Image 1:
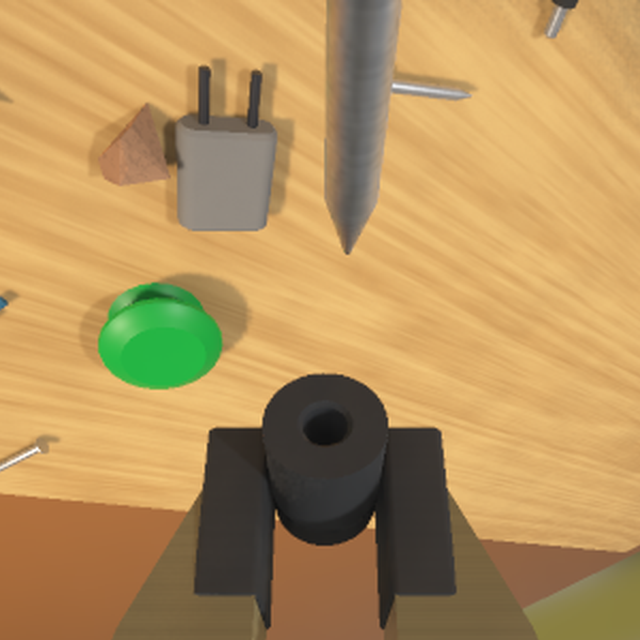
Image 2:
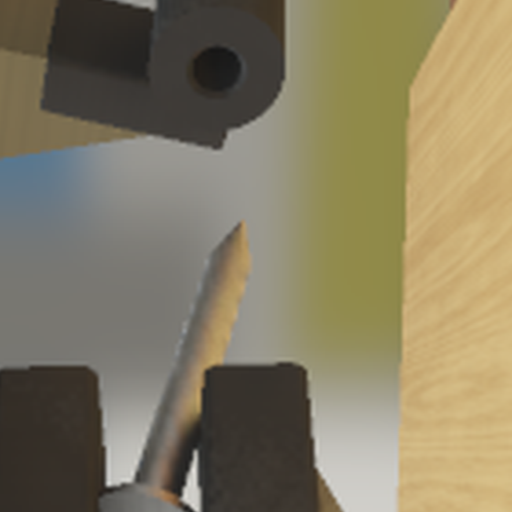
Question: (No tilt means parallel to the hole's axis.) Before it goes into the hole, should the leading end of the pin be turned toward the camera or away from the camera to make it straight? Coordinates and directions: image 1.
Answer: toward

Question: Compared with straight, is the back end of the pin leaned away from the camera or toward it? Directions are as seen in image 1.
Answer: Toward the camera

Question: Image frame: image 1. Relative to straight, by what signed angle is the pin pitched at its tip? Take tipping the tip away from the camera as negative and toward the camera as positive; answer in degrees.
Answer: -11°

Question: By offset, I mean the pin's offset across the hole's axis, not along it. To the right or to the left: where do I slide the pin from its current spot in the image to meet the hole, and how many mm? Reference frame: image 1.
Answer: To the left, 2.1 mm

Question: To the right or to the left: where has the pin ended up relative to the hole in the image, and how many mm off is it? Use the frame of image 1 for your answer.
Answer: To the right, 2.1 mm

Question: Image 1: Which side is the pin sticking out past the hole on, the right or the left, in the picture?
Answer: right

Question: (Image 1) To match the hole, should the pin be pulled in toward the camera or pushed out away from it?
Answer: Pulled in

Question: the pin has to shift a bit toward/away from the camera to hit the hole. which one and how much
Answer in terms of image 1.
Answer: toward, 4.5 mm
